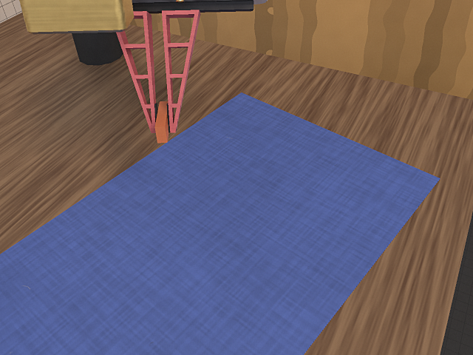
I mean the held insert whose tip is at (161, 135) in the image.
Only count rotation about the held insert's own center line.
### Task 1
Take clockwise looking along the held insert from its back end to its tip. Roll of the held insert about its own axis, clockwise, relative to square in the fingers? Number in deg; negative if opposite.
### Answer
2

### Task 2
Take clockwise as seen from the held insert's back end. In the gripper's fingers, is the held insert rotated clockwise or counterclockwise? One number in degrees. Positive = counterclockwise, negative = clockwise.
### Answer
-2

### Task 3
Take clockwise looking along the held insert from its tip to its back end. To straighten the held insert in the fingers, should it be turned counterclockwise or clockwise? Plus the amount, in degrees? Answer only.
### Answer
clockwise, 2 degrees
